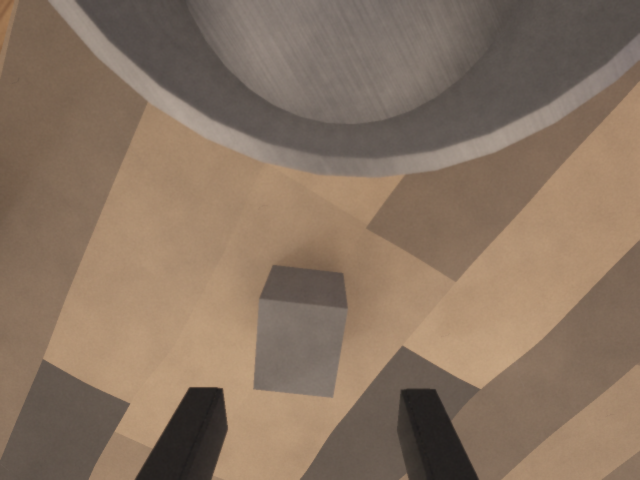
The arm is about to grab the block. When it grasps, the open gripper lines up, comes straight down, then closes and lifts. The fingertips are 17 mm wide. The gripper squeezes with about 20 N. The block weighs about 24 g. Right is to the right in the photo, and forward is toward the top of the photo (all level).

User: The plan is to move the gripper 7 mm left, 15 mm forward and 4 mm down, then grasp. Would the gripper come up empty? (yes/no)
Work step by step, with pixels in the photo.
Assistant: Open fingertips: (204, 362) and (378, 363)
Their height above the table: 31 mm
Way in: clear.
Between the pads: nothing. They close 4 mm short of it.
Answer: yes

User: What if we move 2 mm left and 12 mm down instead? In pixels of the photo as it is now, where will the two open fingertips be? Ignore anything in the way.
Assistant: (231, 381) and (386, 382)

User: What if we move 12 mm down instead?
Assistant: (236, 380) and (390, 381)
